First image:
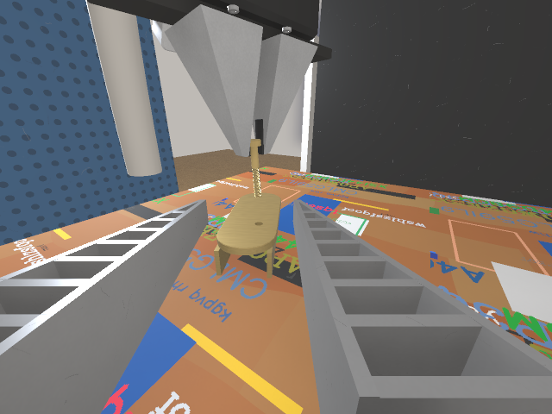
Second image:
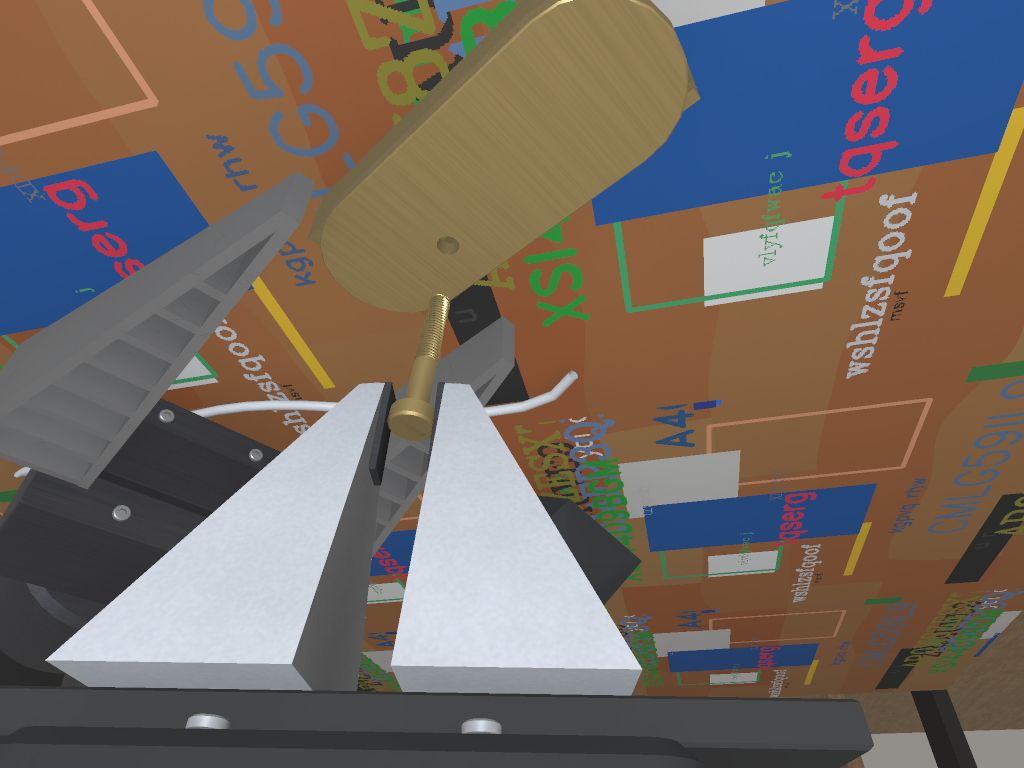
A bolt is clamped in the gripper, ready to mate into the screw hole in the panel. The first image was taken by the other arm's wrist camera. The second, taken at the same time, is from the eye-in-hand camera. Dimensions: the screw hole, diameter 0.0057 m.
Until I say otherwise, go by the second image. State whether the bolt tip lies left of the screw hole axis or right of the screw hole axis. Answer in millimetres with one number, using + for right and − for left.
-0.1
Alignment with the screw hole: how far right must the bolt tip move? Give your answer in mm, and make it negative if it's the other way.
0.1
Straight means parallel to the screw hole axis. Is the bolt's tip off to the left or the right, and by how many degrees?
The right, 4°
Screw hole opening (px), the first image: [258, 223]
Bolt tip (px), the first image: [258, 196]
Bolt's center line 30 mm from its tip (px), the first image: [254, 151]
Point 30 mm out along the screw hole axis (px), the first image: [257, 183]
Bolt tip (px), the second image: [440, 301]
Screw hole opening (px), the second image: [448, 245]
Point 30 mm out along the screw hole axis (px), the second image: [436, 328]
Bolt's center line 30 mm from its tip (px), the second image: [417, 399]
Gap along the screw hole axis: 20.9 mm
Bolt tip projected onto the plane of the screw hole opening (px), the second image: [447, 245]
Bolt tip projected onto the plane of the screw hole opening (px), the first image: [258, 223]
